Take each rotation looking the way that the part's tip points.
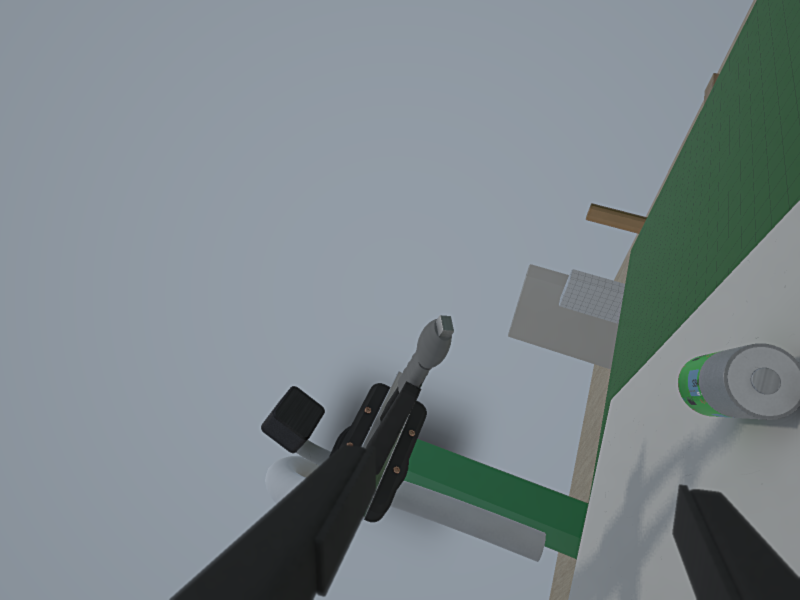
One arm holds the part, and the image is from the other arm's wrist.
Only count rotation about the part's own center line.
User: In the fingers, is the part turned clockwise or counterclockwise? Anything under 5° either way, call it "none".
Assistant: clockwise
